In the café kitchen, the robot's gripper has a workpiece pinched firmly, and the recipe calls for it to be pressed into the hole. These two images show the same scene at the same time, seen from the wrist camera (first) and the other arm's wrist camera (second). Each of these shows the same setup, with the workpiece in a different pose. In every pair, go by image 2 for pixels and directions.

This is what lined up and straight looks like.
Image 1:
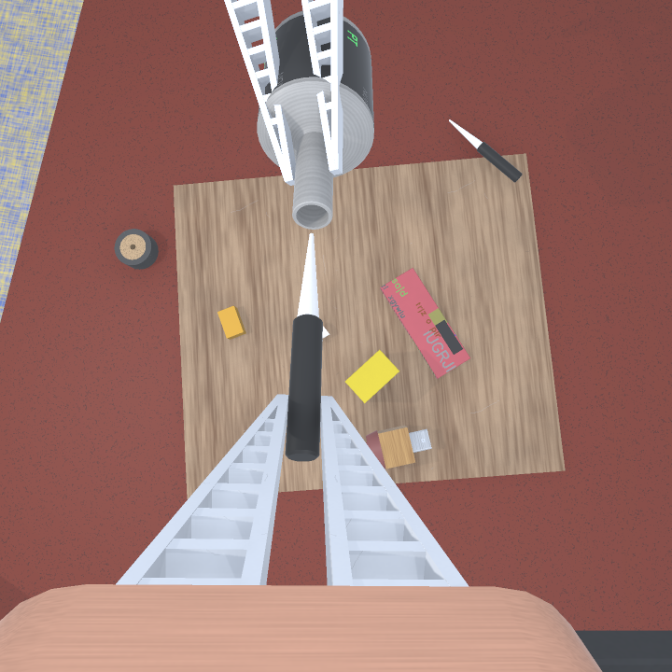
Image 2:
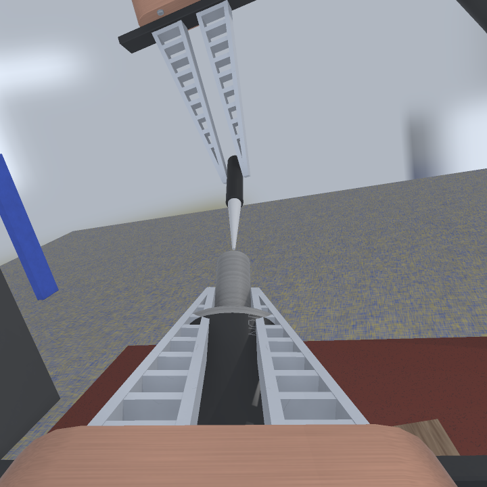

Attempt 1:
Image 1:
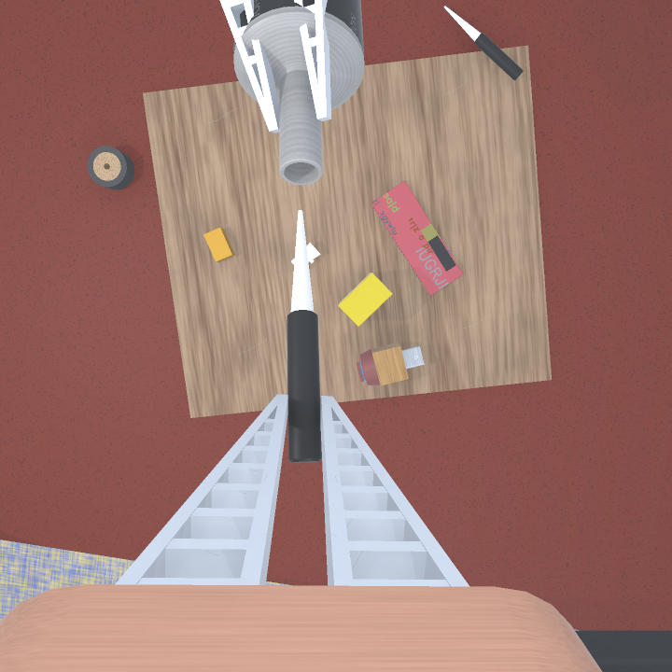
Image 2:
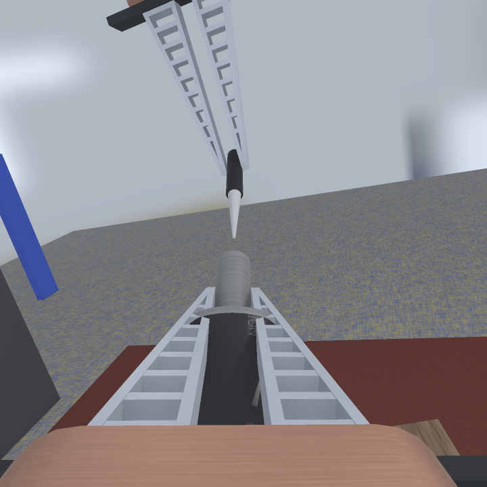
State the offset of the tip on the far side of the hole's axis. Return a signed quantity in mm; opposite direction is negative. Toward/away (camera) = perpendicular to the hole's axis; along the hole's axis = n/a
-1.6
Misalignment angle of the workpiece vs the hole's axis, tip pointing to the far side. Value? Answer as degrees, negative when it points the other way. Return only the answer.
-1
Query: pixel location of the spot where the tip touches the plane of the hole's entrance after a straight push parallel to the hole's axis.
[233, 259]

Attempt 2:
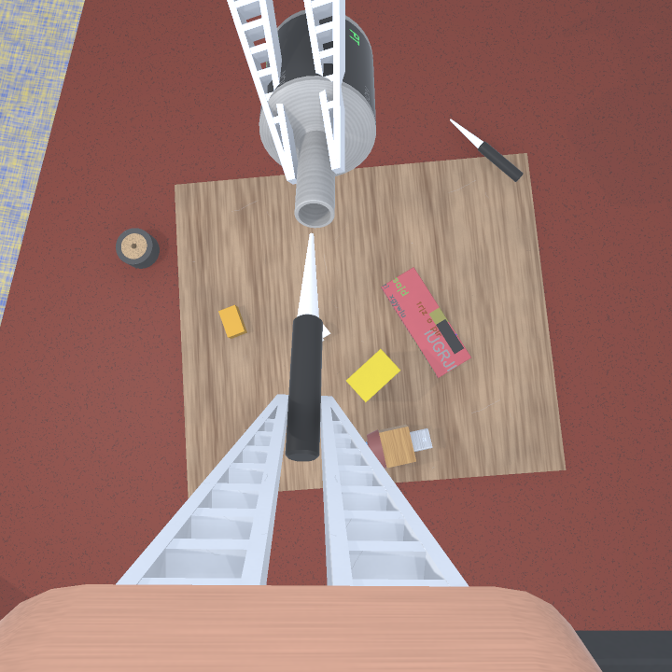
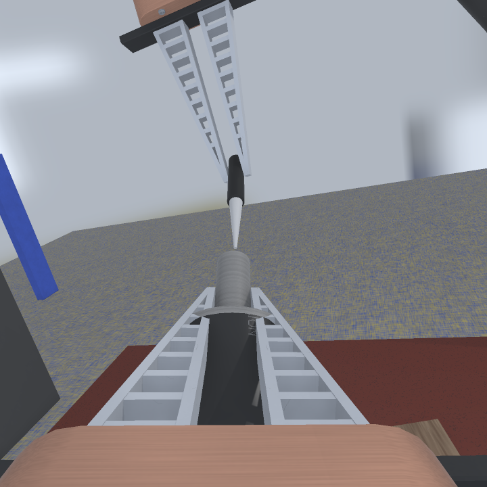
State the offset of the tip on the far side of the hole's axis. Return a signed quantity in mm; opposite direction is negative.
-0.2
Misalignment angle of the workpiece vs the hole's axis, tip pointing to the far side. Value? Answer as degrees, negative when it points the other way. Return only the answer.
0
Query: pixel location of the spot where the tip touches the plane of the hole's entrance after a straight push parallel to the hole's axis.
[235, 261]

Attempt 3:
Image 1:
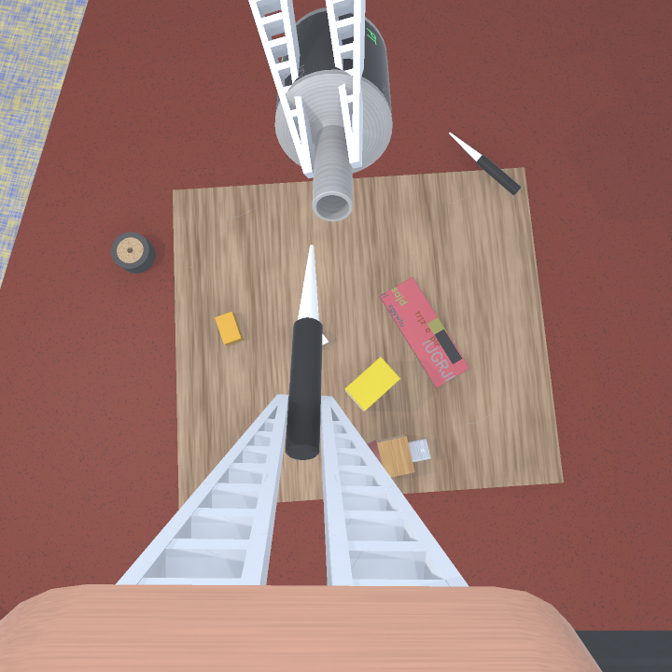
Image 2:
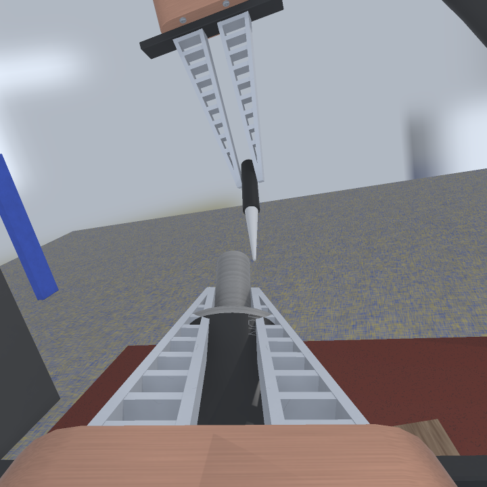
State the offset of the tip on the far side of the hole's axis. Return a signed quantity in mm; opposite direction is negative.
10.1
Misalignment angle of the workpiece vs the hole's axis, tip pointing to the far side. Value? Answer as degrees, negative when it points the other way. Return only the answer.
4
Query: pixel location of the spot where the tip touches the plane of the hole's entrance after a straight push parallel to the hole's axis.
[255, 273]

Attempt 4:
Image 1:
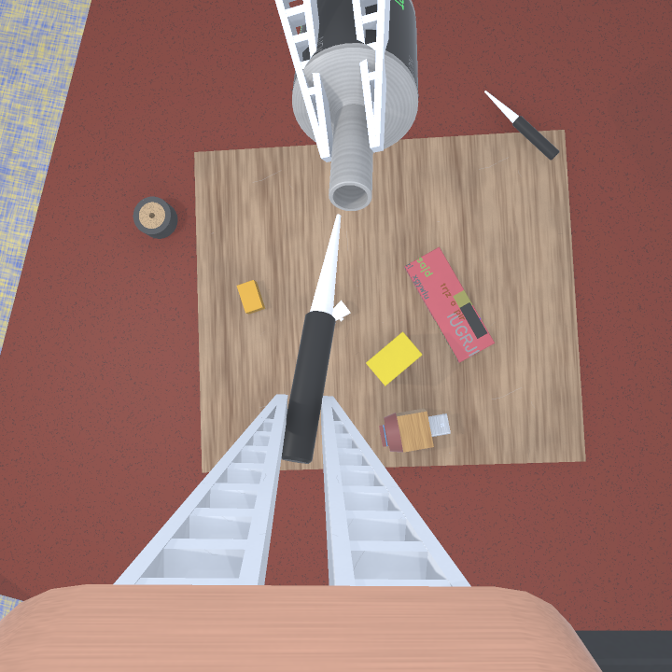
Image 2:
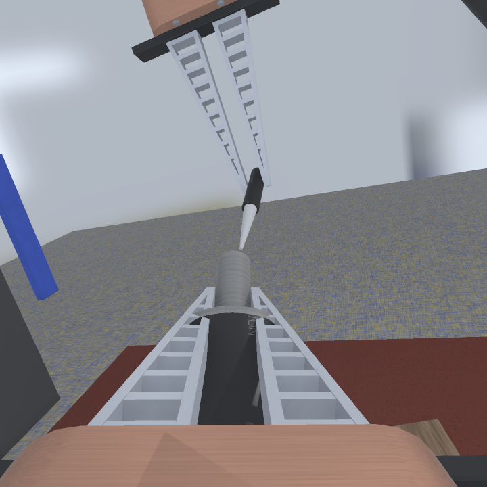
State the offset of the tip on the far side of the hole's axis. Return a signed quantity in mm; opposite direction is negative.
-1.2
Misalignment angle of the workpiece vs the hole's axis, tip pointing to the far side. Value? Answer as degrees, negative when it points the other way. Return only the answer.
-6
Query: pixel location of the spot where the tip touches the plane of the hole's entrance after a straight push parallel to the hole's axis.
[241, 260]

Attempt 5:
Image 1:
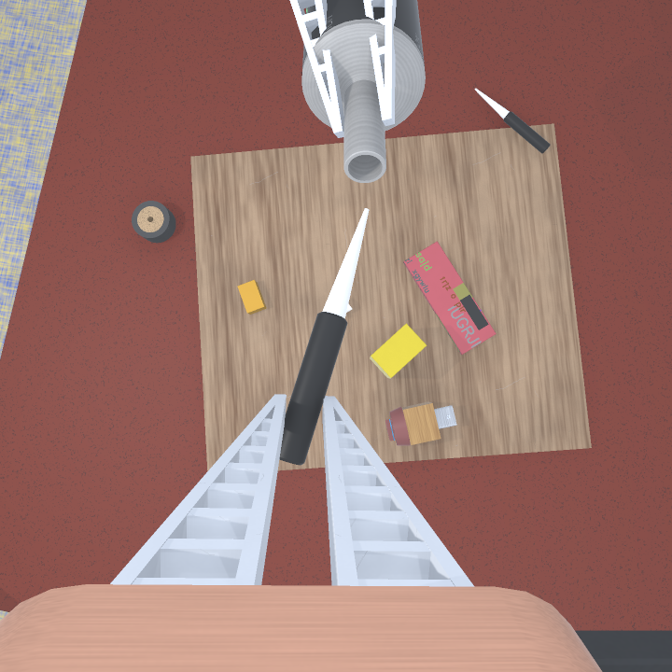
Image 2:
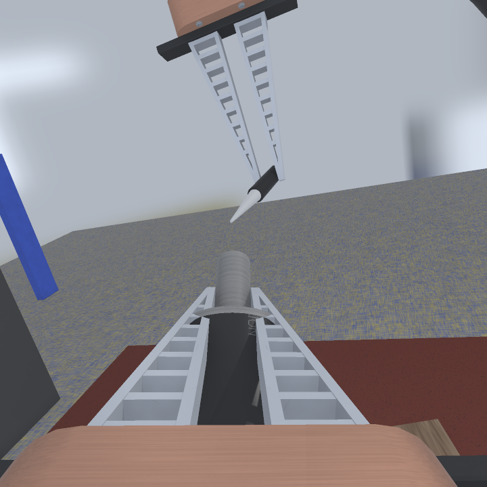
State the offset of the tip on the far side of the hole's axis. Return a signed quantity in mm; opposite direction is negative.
-6.0
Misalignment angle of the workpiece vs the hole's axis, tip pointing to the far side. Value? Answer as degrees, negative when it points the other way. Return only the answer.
-12
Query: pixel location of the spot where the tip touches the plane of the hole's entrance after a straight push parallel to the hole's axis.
[230, 254]
